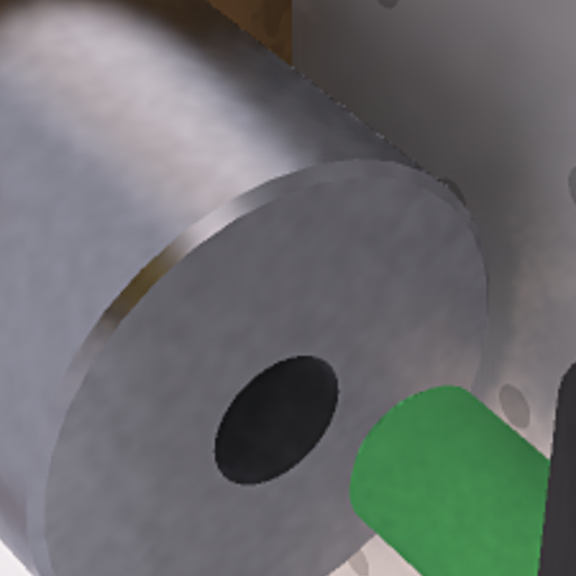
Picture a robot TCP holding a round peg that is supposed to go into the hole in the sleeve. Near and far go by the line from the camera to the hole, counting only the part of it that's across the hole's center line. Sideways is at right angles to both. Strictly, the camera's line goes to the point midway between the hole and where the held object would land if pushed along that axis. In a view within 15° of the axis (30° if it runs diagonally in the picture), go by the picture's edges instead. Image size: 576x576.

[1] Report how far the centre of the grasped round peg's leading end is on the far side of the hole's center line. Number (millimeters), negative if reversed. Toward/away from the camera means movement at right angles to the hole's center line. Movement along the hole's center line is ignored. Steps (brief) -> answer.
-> Tip at [406, 448], hole at [277, 421]
Gap along the axis ≈ 8.8 mm
Pushed straight in, it lands at [227, 288]
Its miss has a component of 125.4 px closer to the camera
Scale that way ≈ 19.9 px/mm
Offset = 125.4 / 19.9 = 6.3 mm
So: -6.3
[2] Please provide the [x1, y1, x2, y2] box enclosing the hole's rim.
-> [214, 355, 338, 484]
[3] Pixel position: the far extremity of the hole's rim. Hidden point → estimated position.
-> [311, 451]
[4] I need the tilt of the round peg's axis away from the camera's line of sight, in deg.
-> 56
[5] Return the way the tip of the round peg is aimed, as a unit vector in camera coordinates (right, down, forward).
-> [-0.60, -0.59, 0.54]
